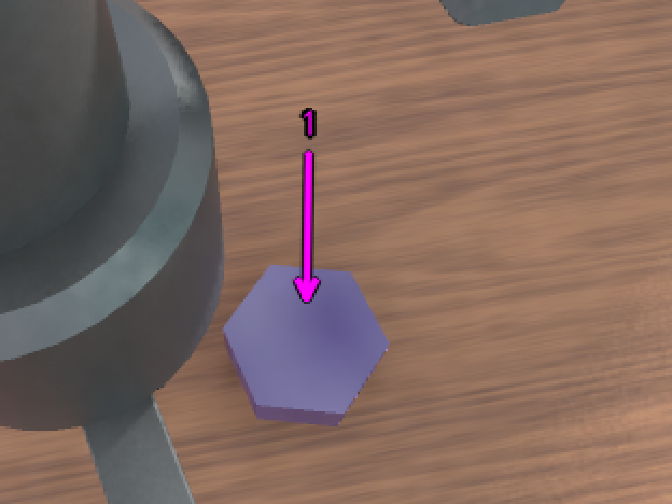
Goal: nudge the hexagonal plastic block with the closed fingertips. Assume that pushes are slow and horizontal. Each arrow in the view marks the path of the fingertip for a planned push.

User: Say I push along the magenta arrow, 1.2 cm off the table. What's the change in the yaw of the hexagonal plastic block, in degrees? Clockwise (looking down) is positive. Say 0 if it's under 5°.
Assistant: 0
